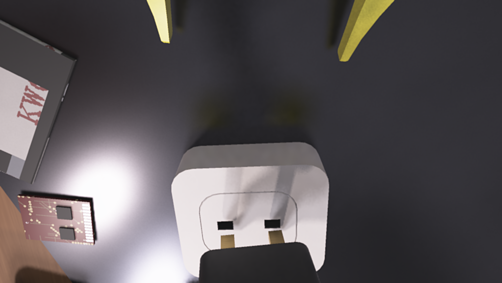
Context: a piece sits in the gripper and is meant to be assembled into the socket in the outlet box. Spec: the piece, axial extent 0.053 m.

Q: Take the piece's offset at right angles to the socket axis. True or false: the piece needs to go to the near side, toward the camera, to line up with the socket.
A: True
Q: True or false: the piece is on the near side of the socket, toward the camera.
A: False
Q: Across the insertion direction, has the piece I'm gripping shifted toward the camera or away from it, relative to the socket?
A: It has shifted away from the camera.
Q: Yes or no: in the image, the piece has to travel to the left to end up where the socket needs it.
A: Yes
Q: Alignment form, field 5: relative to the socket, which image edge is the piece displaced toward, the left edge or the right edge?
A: Right edge
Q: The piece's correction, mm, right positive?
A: -1 mm
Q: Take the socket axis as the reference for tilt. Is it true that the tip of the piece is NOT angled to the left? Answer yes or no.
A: no
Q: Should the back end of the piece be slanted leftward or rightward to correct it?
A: It should be slanted leftward.
